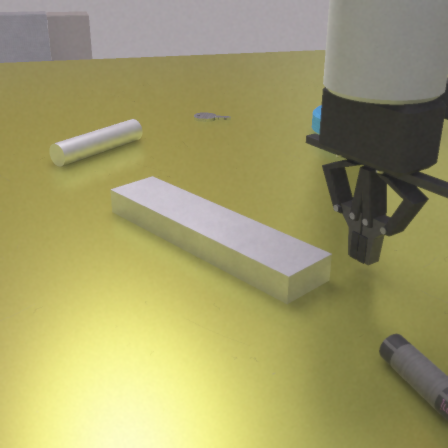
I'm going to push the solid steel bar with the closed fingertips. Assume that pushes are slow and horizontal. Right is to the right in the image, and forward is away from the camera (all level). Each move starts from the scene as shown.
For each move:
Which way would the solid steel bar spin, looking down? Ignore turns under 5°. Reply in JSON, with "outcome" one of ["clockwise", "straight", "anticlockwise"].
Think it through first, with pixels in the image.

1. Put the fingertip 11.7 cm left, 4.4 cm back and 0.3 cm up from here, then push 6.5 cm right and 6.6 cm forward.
Center of mass: (209, 230)
Path: (187, 287) to (284, 238)
Looking along the push, its line passes 5.0 cm right of the center of mass.
Pushing on the right turns it counterclockwise.
Answer: {"outcome": "anticlockwise"}

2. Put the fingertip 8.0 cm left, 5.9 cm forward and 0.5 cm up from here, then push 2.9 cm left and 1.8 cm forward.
Center of mass: (209, 230)
Path: (242, 213) to (204, 203)
Looking along the push, its line passes 2.9 cm right of the center of mass.
The fingertip meets that side 76° from head-on, so it slides along it, and the force ends up near the center of mass.
Answer: {"outcome": "straight"}

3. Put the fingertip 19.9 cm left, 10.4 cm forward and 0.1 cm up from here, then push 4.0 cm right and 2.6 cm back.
Center of mass: (209, 230)
Path: (96, 194) to (141, 207)
Looking along the push, its line passes 0.1 cm left of the center of mass.
That leaves almost no lever to turn it.
Answer: {"outcome": "straight"}
